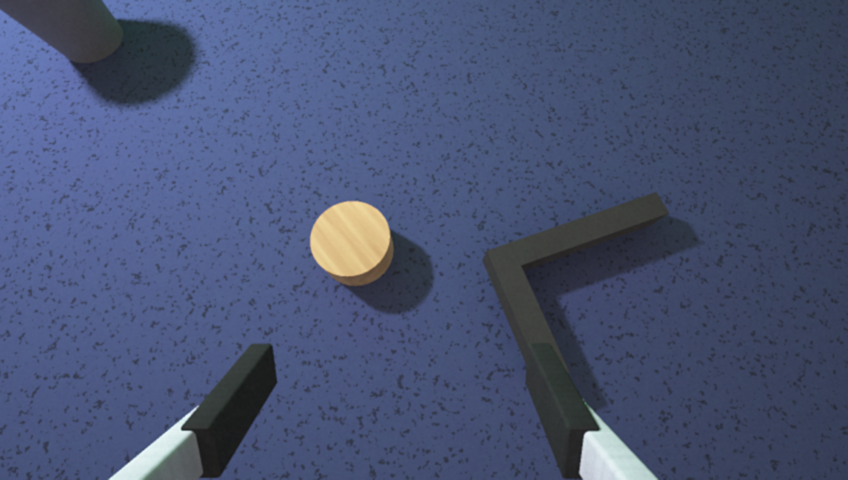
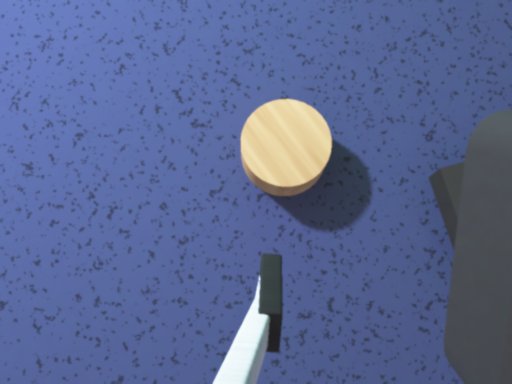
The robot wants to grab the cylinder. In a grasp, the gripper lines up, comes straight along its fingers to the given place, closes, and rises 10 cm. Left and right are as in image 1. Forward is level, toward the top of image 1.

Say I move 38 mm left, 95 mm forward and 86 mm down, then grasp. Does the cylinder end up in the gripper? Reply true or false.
false

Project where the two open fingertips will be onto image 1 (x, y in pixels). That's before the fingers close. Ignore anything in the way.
[286, 212] and [421, 211]
